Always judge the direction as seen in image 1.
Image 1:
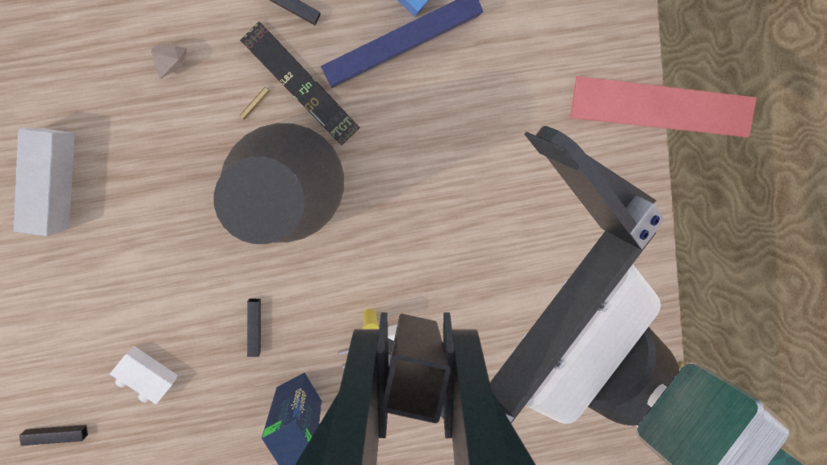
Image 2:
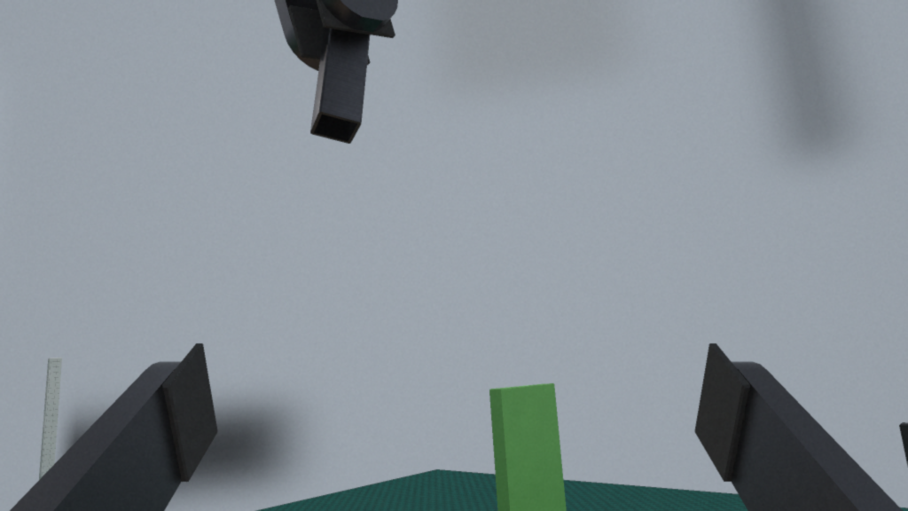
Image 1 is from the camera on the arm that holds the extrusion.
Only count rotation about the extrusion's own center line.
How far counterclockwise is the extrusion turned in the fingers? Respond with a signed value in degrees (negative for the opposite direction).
-12
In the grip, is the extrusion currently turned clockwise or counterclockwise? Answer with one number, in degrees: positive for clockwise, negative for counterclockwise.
+12
